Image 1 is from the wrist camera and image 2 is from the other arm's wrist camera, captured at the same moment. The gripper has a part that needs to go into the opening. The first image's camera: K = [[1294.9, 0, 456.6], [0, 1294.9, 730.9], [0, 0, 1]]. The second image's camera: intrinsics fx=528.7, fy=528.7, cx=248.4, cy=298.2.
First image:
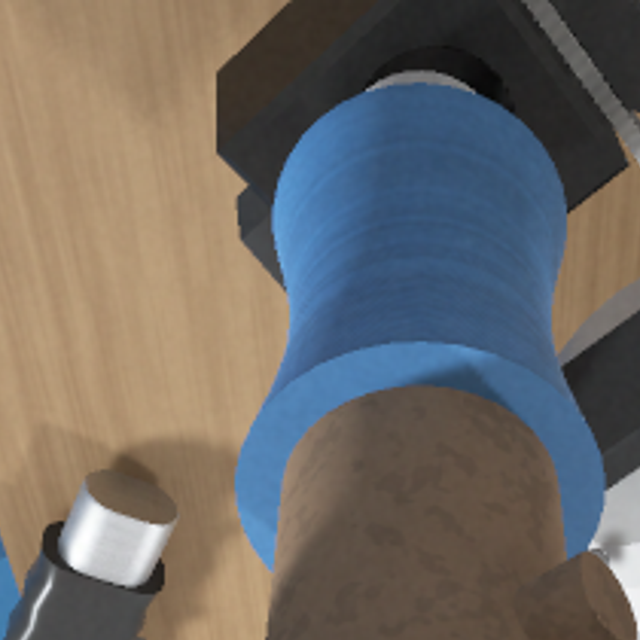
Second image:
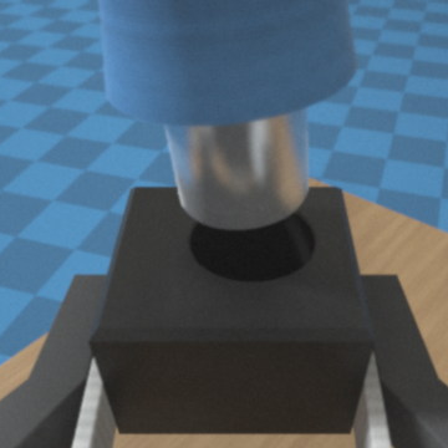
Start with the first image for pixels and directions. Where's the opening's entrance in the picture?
(434, 134)
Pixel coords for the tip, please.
(420, 151)
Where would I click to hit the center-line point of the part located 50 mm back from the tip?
(420, 477)
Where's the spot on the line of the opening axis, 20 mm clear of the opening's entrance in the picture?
(457, 231)
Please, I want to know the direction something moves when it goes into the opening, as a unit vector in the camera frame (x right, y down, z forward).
[-0.12, -0.75, 0.65]
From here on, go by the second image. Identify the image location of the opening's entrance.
(252, 237)
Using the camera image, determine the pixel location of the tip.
(244, 194)
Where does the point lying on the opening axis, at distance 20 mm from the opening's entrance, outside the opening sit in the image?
(253, 87)
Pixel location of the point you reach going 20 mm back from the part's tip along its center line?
(225, 23)
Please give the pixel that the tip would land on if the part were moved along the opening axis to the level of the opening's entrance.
(244, 228)
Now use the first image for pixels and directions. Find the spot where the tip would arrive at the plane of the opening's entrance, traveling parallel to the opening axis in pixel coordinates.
(415, 127)
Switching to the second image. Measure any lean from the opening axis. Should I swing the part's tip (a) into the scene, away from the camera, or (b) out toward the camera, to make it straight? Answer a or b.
a
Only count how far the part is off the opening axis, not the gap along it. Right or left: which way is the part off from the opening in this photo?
It's off to the left.
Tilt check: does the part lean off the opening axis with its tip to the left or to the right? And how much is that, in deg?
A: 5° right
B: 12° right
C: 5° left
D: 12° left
A
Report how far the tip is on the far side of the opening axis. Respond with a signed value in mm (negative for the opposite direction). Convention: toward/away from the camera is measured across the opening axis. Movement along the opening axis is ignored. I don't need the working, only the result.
1.8
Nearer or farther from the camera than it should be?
farther
